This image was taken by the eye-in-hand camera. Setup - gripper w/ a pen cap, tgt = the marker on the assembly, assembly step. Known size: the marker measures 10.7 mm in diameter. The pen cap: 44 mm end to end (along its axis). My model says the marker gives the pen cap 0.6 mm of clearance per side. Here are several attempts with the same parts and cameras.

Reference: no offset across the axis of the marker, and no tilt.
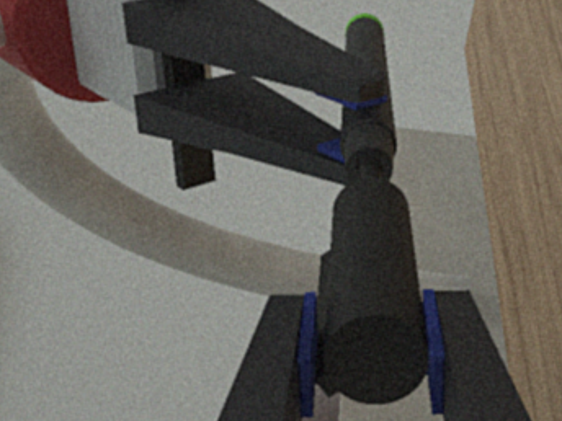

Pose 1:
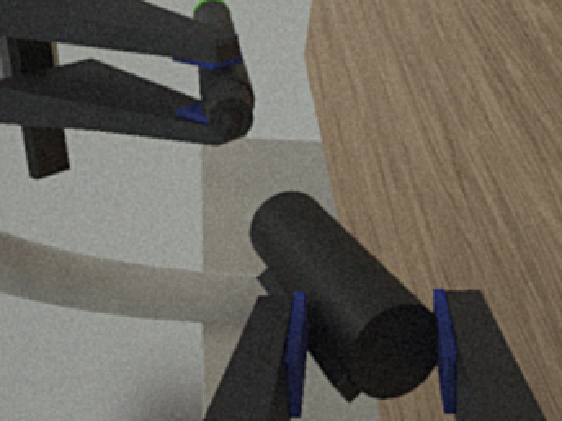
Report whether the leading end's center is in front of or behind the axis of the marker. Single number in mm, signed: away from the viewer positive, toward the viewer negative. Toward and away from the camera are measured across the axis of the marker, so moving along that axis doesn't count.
9.3
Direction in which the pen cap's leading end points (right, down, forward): [-0.41, -0.25, 0.88]

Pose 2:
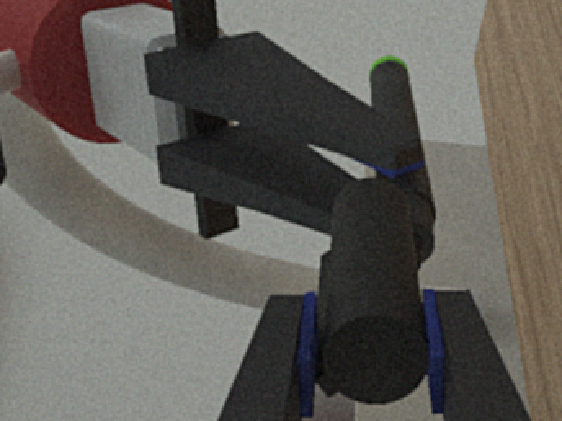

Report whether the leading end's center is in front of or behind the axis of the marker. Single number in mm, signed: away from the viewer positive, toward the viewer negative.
-12.2
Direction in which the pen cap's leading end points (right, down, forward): [-0.01, -0.32, 0.95]

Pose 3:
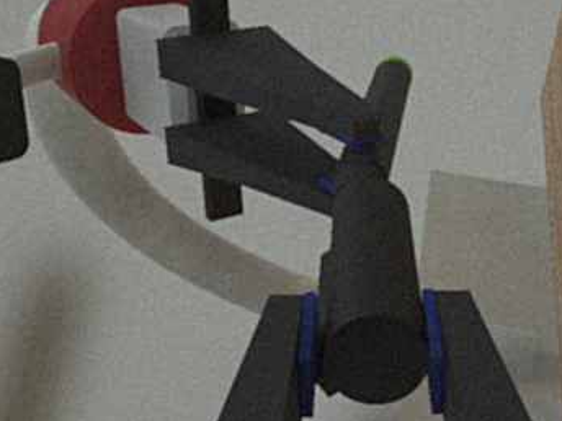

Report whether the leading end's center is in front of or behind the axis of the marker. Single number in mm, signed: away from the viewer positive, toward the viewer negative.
-8.3
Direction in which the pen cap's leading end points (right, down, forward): [-0.01, -0.32, 0.95]

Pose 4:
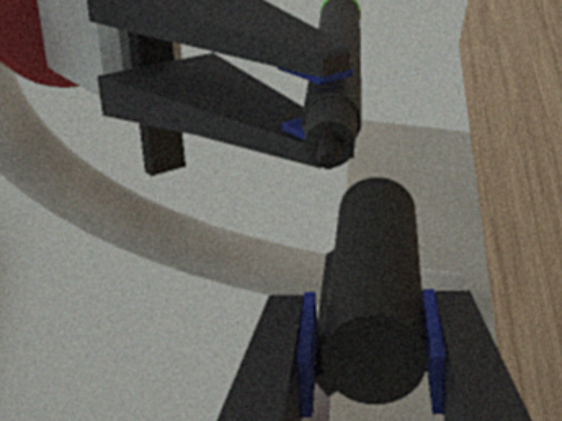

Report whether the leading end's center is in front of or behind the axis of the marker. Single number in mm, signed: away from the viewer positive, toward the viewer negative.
8.2
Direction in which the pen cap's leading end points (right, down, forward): [0.02, -0.32, 0.95]

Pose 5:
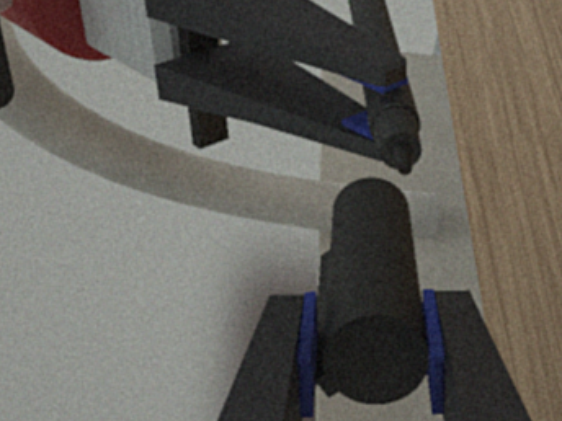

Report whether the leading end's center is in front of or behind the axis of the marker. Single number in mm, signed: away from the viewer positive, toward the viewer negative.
-10.4
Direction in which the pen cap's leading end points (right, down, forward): [-0.01, -0.32, 0.95]

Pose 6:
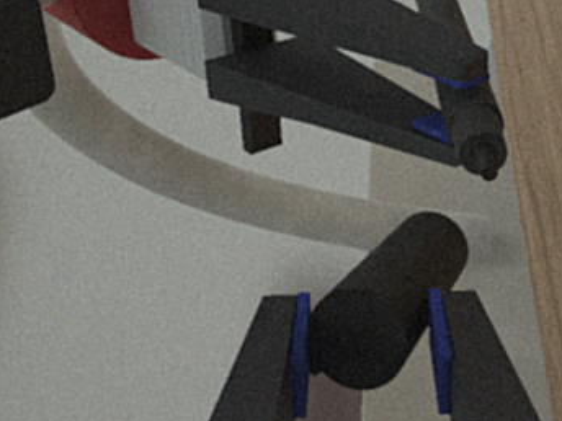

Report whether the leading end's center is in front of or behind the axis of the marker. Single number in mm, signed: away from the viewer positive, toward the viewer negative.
6.2
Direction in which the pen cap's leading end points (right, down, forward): [0.30, -0.11, 0.95]

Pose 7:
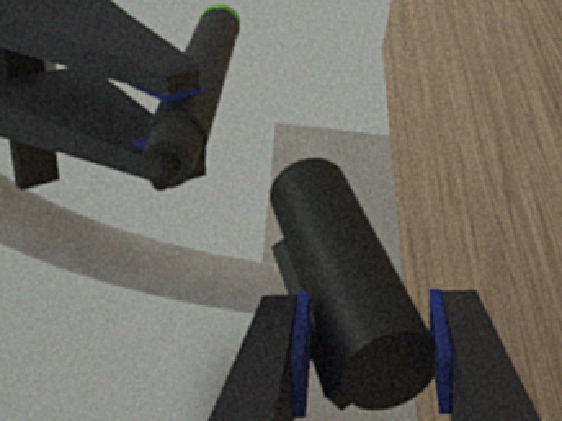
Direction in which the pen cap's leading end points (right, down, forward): [-0.30, -0.46, 0.84]
